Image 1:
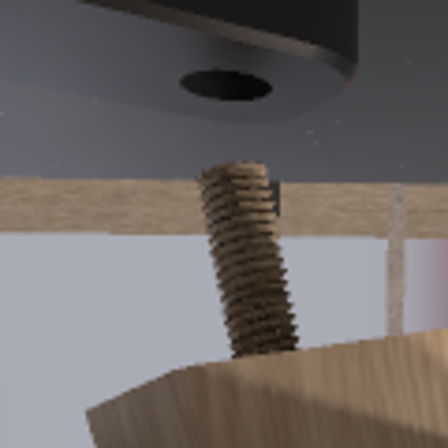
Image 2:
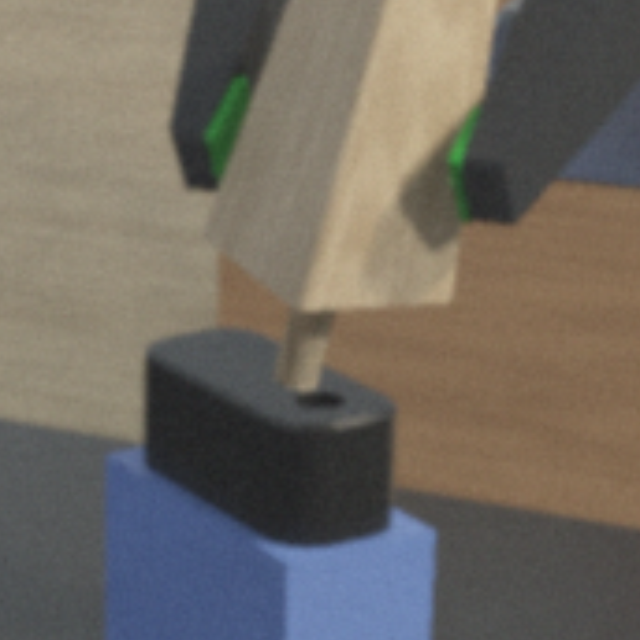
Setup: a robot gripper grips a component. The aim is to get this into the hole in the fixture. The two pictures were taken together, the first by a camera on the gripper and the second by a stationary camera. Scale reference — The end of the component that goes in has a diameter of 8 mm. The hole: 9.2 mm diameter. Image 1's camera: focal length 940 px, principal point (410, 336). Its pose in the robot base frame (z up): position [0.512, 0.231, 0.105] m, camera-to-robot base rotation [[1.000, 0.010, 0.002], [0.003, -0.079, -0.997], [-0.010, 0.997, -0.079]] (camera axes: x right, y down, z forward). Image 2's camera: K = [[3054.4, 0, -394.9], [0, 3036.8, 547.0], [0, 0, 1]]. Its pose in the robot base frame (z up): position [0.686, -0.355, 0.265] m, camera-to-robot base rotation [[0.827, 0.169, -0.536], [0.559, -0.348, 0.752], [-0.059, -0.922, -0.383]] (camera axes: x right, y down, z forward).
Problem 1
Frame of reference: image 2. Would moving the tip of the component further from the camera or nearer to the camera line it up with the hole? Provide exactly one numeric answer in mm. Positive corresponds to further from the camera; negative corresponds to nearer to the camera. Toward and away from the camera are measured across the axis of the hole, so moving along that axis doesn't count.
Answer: 8.1
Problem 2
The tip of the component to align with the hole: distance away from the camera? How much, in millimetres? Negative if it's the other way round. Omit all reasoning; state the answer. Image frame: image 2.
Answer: 8.1
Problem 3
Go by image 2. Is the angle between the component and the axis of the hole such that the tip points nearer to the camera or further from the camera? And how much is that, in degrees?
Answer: Further, 4°
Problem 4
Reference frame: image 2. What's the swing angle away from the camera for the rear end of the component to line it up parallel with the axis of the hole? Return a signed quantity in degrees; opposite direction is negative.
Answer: 4
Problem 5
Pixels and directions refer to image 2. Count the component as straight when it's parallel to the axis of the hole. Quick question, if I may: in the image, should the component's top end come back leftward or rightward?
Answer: It should come back 12° leftward.
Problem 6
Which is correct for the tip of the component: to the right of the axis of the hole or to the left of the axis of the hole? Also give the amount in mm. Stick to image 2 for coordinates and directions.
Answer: Left, 4.4 mm
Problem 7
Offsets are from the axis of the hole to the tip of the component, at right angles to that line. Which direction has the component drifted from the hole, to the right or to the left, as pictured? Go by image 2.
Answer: It has drifted to the left.
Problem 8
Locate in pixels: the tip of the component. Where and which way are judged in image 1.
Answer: (230, 172)
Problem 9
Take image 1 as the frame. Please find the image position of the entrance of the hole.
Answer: (226, 86)
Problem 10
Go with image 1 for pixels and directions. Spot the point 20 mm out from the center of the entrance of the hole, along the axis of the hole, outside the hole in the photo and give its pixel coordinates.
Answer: (221, 282)
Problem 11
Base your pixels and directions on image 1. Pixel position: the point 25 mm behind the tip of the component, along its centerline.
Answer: (274, 394)
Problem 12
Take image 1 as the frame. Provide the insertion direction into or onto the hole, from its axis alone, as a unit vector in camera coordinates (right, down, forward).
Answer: [0.01, -1.00, 0.08]
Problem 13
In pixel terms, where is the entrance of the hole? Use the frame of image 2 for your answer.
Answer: (319, 400)
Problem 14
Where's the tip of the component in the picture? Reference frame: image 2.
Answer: (294, 381)
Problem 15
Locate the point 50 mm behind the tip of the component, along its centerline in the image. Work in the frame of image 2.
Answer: (363, 117)
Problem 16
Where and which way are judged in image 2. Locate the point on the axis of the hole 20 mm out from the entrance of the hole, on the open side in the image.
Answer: (322, 294)
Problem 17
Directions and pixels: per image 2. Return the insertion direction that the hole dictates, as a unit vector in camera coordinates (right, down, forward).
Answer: [0.06, 0.92, 0.38]
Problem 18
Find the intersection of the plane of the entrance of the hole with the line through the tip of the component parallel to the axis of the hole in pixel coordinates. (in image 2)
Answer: (293, 415)
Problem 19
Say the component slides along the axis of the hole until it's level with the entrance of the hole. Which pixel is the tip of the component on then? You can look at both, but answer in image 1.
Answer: (232, 114)
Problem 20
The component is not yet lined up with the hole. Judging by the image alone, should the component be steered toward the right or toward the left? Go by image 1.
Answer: Toward the left
